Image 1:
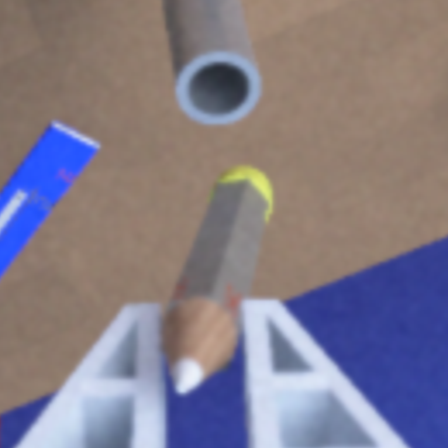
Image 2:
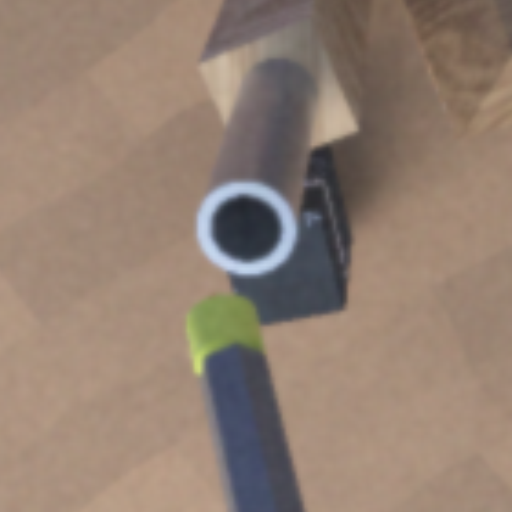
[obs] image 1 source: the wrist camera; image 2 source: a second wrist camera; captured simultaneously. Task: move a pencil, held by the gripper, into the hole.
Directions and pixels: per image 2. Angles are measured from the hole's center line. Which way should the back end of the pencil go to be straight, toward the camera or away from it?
Toward the camera, by 18°.
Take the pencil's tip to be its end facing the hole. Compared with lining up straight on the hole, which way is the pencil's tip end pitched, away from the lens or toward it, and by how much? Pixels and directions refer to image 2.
Toward the lens, 18°
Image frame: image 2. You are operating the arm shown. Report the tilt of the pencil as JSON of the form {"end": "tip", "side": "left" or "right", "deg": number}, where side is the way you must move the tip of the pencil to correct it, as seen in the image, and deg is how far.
{"end": "tip", "side": "right", "deg": 20}
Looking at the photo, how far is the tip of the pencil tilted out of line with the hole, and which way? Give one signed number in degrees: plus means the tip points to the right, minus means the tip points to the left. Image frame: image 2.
-20°
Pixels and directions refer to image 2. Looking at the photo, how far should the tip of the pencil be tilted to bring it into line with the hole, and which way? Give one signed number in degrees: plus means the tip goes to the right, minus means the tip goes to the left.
20°
